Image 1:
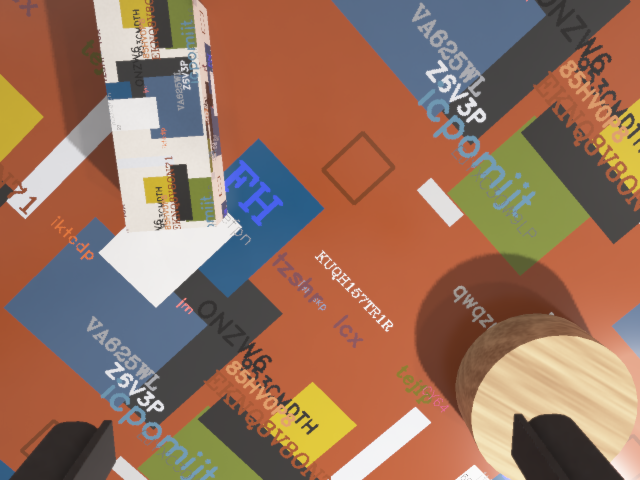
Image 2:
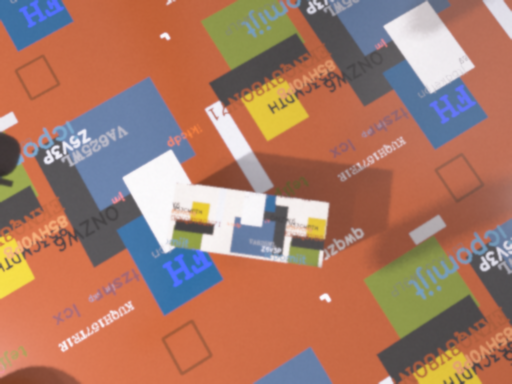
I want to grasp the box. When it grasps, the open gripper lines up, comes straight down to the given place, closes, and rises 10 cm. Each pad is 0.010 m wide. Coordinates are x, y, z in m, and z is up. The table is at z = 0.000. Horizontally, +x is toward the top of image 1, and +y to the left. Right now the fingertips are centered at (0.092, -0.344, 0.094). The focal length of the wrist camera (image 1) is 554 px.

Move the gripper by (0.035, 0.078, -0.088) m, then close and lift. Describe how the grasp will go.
A finger hits the box on the way in.

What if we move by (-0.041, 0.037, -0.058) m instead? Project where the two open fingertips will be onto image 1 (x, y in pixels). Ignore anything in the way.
(70, 455) and (323, 450)

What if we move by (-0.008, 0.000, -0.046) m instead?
(172, 373) and (452, 369)

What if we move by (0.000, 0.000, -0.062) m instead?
(183, 328) and (441, 324)
